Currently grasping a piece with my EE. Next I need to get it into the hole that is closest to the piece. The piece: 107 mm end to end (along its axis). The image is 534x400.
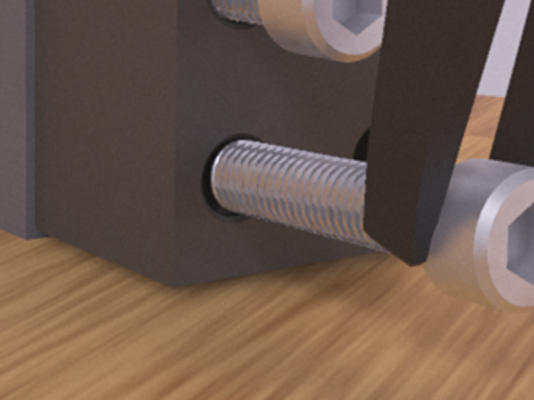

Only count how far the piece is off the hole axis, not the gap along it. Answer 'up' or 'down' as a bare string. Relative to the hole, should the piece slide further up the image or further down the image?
down
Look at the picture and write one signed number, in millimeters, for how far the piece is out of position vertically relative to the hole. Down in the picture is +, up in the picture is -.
-0.8 mm
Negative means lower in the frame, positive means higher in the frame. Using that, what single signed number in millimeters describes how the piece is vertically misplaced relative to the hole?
+0.8 mm
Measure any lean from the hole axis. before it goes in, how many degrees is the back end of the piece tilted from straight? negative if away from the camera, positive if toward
+2°
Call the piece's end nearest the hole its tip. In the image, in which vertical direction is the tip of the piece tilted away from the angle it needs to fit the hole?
Down
